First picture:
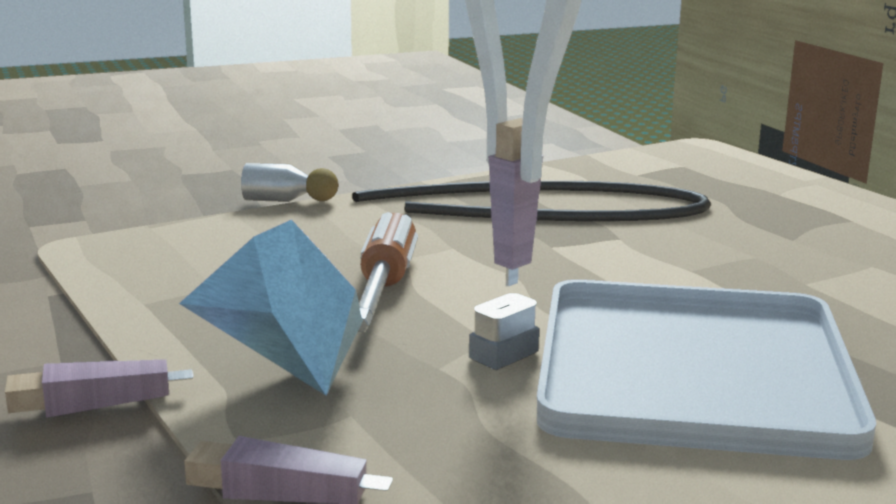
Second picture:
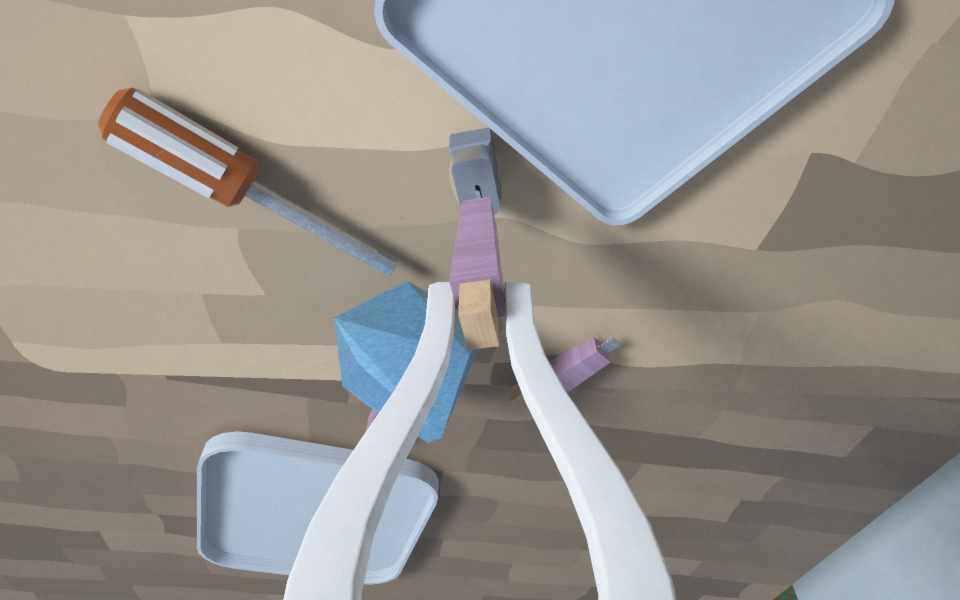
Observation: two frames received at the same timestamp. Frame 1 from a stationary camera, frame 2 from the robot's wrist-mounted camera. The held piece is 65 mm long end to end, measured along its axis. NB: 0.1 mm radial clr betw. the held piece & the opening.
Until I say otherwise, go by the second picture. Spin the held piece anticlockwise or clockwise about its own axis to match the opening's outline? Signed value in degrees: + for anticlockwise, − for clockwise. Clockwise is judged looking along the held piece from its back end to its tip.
0

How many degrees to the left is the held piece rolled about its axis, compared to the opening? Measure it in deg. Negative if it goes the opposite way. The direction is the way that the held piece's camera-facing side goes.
0

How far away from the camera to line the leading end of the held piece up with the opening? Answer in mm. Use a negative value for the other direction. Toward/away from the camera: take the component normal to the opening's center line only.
+3.7

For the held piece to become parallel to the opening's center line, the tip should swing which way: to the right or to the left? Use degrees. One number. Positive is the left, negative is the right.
0
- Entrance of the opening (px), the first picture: (503, 307)
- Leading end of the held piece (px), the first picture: (512, 284)
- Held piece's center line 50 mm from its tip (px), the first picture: (515, 162)
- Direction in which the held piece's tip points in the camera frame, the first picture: [-0.01, 0.94, 0.34]
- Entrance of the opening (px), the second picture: (479, 193)
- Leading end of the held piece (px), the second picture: (479, 198)
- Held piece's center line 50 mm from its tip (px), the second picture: (479, 293)
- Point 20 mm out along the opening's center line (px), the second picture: (479, 225)
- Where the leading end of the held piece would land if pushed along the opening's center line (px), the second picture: (479, 184)
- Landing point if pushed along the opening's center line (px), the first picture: (511, 305)
